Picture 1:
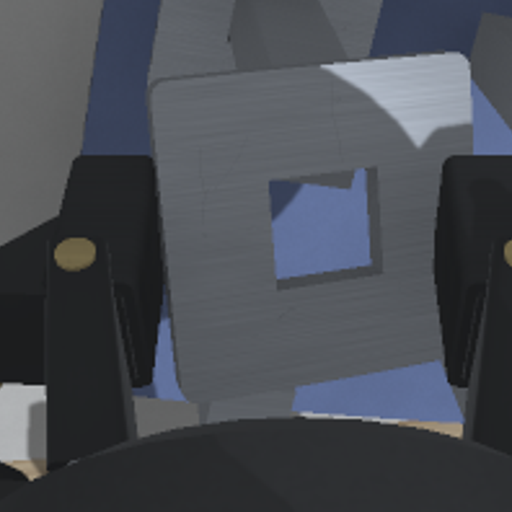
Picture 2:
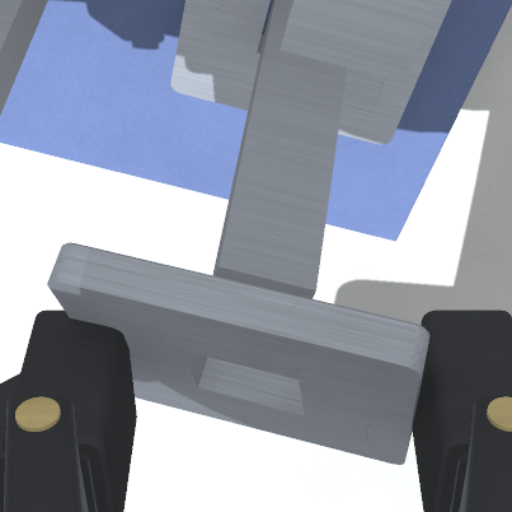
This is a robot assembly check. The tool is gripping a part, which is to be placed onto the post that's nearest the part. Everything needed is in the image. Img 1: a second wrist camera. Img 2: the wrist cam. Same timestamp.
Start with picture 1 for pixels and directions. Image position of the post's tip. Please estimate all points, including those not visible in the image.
(315, 141)
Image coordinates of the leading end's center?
(316, 220)
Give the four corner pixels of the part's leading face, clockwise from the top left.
(144, 79), (453, 49), (465, 341), (177, 392)
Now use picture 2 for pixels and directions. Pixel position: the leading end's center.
(256, 347)
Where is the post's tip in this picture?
(257, 307)
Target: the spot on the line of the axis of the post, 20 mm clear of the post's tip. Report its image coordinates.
(234, 438)
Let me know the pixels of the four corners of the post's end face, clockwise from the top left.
(218, 266), (316, 290), (293, 345), (202, 323)
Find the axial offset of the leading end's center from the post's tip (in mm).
10.7
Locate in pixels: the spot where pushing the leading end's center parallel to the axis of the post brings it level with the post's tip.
(268, 279)
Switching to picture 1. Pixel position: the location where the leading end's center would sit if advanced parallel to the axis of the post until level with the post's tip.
(304, 182)
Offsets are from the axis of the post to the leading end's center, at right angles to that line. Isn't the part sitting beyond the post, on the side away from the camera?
Yes
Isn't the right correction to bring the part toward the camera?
Yes
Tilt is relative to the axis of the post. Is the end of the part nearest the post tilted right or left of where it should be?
left
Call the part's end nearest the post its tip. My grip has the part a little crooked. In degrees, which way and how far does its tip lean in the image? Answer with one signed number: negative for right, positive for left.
13°
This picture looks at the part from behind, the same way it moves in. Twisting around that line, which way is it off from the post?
Counterclockwise.
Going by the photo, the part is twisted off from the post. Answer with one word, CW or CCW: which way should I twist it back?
CW
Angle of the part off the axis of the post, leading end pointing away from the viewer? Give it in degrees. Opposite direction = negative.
13
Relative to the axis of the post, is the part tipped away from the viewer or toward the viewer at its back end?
Toward
